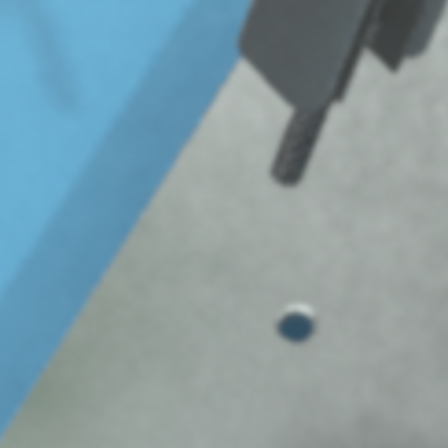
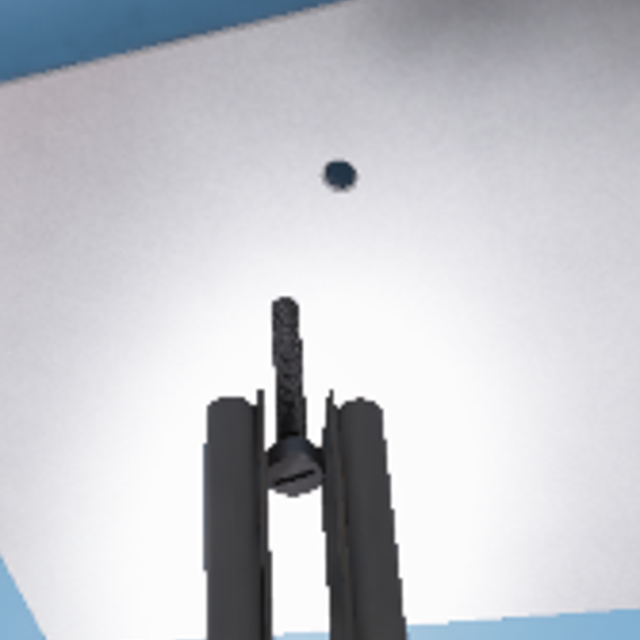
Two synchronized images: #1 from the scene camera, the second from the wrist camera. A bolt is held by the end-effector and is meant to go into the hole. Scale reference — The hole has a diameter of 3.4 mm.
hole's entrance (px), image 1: (296,324)
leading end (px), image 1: (285,174)
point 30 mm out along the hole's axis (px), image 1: (292,146)
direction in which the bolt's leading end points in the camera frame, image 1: [-0.26, 0.62, 0.74]
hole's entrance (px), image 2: (339,176)
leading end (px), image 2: (285,306)
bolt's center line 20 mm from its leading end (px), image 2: (293,454)
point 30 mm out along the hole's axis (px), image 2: (281,334)
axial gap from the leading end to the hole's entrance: 25.8 mm
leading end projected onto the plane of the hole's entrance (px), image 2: (334,173)
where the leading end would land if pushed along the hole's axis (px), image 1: (289,325)
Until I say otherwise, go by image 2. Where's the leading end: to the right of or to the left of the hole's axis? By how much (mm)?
left, 0.6 mm
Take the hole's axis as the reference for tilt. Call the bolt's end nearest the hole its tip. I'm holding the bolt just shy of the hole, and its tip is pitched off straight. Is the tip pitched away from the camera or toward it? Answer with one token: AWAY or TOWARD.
TOWARD
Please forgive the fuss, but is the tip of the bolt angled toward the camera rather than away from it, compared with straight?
Yes
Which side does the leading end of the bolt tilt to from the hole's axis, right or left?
left
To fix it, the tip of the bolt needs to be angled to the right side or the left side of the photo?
It needs to be angled to the right side.
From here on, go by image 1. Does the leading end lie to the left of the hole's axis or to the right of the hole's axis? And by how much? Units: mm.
left, 0.6 mm
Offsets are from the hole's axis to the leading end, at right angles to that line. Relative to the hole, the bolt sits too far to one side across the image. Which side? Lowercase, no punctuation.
left
